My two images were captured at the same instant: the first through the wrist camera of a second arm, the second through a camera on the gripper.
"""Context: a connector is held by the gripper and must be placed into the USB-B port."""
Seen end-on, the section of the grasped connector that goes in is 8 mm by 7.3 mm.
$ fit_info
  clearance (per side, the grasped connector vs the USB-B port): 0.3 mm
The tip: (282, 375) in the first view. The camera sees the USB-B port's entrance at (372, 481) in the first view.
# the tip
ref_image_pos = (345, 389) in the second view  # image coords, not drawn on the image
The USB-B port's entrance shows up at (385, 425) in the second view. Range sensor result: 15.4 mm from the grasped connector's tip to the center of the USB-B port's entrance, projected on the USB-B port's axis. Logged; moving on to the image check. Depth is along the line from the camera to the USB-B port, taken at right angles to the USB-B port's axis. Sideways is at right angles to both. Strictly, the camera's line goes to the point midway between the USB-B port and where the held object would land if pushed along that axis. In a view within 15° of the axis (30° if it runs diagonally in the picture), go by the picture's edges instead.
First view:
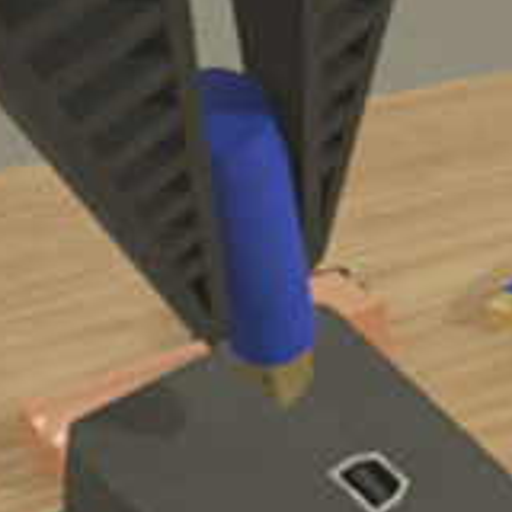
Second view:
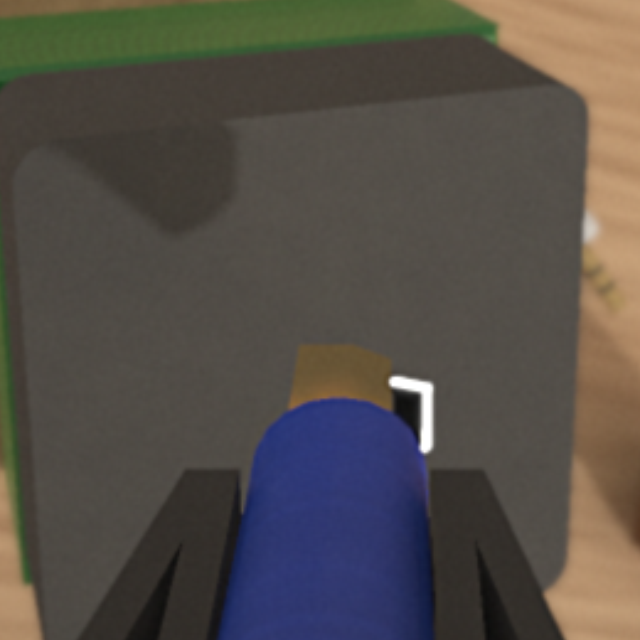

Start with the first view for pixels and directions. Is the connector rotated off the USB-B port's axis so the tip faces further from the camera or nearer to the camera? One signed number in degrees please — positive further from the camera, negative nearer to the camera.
+17

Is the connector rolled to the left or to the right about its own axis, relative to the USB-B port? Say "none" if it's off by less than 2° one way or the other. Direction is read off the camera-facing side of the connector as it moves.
none

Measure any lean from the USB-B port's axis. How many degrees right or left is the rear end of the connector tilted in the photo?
13° left.

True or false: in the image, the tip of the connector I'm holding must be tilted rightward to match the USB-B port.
False

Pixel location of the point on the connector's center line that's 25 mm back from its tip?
(255, 268)

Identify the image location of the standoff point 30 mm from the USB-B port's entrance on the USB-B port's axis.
(423, 342)

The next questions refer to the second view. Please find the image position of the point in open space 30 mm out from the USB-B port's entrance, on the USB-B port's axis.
(528, 628)

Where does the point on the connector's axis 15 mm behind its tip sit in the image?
(337, 495)

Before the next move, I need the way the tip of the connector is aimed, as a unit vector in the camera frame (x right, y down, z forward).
[0.00, -0.22, 0.97]

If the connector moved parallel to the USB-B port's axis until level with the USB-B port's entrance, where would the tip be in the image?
(289, 307)

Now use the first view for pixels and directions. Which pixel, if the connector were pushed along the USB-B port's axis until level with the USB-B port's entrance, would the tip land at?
(264, 446)
